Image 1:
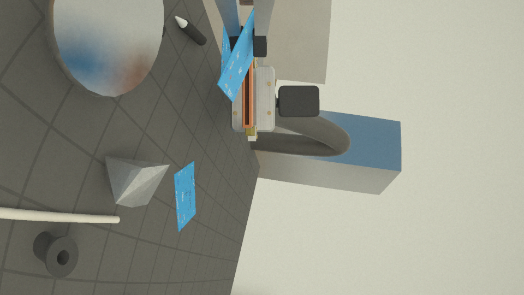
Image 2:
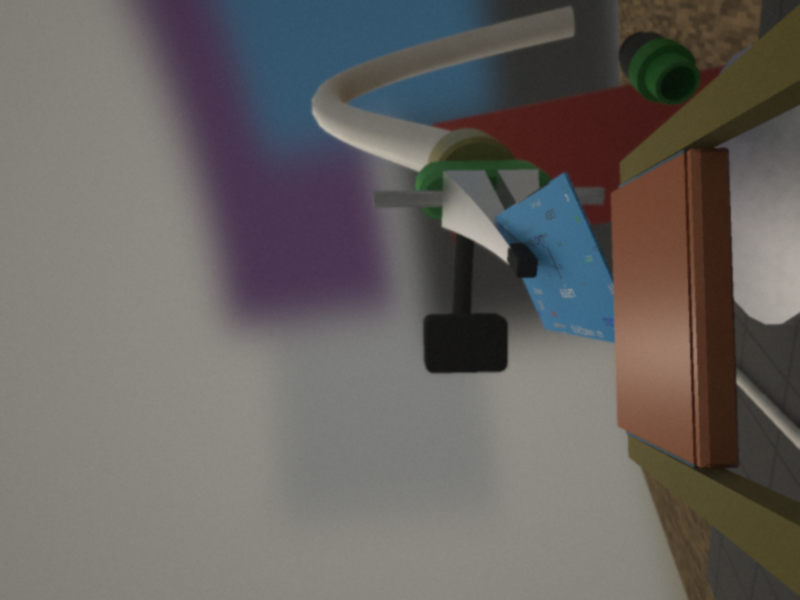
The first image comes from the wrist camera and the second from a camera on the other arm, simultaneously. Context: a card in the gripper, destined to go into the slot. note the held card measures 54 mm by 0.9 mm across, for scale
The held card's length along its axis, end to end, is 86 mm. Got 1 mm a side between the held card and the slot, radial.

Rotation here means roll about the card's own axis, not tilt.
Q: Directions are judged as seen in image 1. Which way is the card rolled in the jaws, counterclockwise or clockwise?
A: clockwise
